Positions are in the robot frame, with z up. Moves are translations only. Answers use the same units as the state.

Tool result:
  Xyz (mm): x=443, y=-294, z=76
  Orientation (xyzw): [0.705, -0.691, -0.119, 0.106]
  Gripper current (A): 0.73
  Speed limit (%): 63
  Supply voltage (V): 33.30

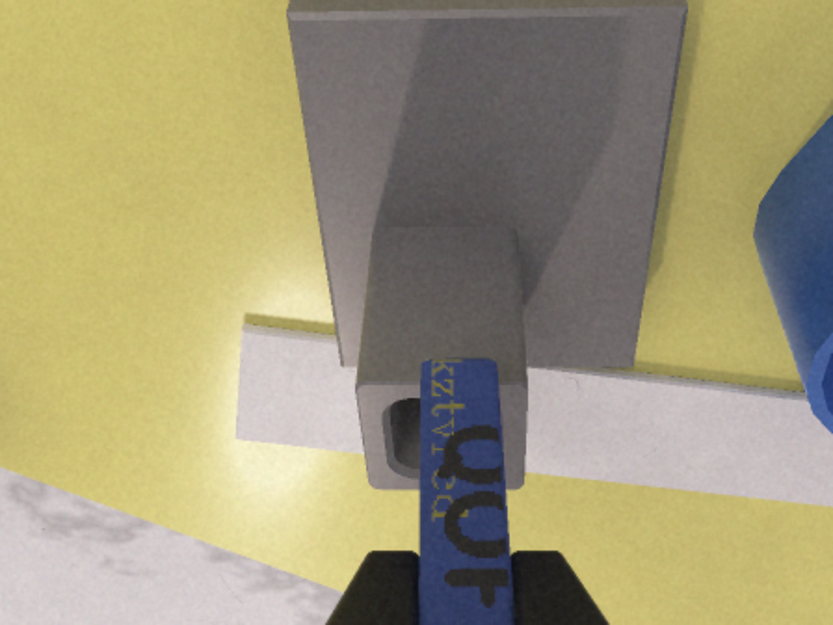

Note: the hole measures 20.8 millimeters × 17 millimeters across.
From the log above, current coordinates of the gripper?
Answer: x=443, y=-294, z=76

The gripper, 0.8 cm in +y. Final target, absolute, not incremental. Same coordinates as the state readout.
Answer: x=443, y=-286, z=76

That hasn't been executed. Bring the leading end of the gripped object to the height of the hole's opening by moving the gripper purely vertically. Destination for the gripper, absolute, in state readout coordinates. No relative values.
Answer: x=443, y=-294, z=71
